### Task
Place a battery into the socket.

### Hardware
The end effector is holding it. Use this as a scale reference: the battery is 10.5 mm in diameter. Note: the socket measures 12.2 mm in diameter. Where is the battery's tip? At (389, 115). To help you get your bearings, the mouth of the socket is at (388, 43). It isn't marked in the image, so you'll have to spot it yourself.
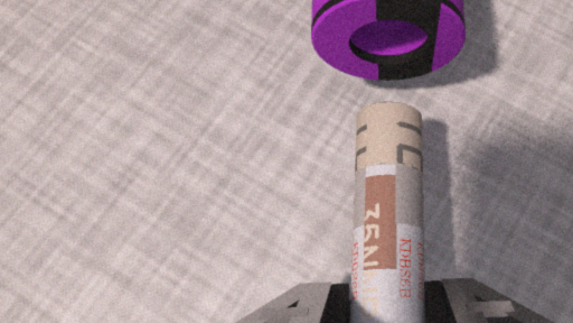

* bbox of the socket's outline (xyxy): [348, 20, 428, 64]
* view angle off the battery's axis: 63°
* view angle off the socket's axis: 57°
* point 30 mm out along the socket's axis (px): (394, 237)
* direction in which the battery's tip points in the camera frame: [0.00, -0.93, 0.37]
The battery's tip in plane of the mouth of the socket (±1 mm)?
no
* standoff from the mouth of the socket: 8 mm
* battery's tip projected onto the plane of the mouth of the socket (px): (388, 69)
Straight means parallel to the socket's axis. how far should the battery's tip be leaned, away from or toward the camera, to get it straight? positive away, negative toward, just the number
-2°
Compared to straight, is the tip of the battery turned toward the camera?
No
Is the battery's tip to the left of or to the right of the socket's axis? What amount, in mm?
0 mm
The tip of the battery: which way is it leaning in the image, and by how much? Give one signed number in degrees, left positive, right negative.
-2°
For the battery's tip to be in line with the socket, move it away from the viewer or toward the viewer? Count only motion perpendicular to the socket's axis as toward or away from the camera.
toward
